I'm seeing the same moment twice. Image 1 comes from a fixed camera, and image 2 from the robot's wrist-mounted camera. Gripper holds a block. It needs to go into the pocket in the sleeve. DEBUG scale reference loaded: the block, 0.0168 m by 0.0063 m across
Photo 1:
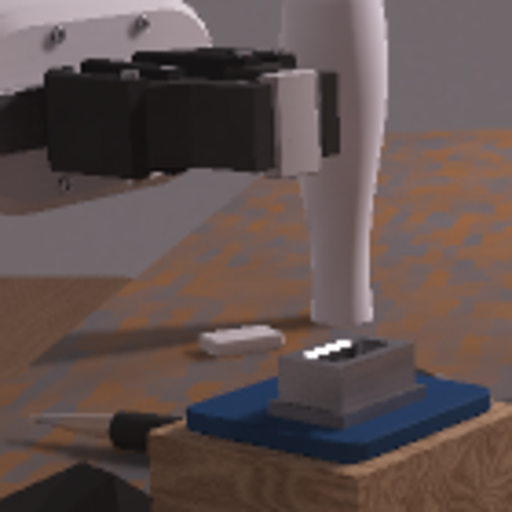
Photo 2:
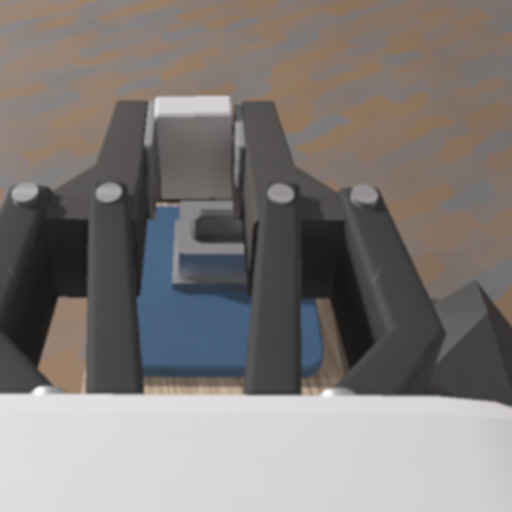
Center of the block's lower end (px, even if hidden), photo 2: [196, 189]
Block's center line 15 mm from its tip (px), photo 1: [289, 119]
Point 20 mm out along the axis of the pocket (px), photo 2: [230, 180]
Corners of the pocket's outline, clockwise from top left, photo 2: [194, 212], [261, 212], [263, 240], [194, 240]
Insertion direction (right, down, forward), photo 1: [0.04, 0.99, 0.14]

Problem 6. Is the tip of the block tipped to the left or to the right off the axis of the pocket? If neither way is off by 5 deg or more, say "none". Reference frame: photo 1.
none
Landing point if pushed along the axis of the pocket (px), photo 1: [297, 330]
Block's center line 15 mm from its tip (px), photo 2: [195, 145]
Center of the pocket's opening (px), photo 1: [346, 349]
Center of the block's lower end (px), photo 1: [292, 175]
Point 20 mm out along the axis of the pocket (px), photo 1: [344, 273]
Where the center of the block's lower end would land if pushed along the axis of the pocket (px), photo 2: [197, 295]

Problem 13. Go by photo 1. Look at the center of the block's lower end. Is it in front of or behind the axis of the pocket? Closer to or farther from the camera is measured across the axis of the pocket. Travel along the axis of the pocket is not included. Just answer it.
Behind

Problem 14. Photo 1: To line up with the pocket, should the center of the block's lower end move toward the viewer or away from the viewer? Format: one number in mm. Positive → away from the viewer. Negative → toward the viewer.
-22.7
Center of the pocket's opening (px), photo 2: [228, 226]
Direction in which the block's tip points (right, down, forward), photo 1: [0.05, 0.99, 0.10]
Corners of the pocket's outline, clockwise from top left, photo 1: [304, 355], [355, 338], [388, 343], [337, 361]
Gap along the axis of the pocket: 42.1 mm

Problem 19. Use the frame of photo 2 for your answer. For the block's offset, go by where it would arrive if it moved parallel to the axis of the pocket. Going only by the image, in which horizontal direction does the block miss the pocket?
Leftward

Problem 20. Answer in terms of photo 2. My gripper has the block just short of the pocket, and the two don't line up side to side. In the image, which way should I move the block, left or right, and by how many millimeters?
Right, 8.9 mm
